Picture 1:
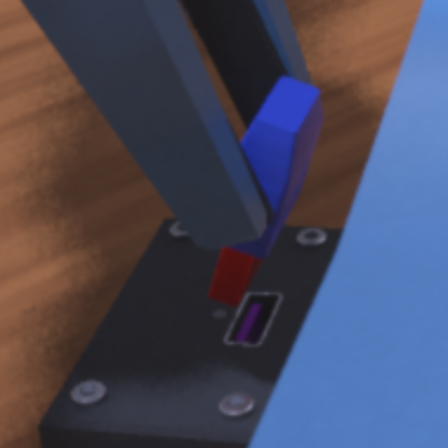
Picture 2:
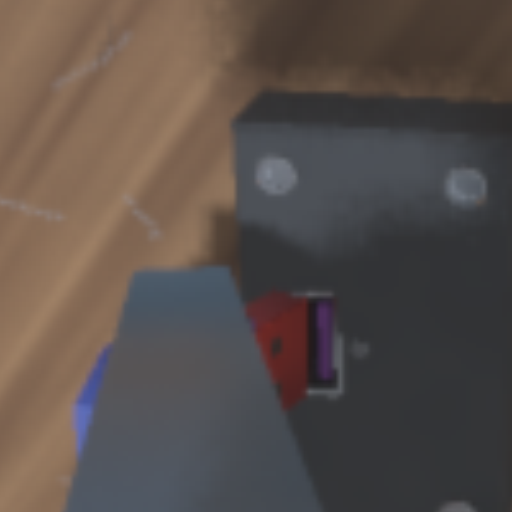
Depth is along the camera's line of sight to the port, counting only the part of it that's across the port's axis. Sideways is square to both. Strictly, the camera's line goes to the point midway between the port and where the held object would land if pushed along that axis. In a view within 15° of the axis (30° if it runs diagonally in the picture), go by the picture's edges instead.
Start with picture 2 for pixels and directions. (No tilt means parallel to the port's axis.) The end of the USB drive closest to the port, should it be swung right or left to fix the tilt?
It should be swung left.
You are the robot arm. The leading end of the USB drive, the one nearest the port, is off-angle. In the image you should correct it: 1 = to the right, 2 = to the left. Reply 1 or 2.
2
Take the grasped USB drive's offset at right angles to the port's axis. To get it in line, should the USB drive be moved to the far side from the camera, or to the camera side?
To the far side from the camera, 5.0 mm.
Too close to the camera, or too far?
Too close.
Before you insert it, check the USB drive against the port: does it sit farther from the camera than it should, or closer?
Closer
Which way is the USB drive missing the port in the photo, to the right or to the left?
It's missing it to the left.
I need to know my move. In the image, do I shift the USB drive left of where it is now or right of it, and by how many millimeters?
Right of it, 2.5 mm
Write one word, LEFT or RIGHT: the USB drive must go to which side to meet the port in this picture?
RIGHT
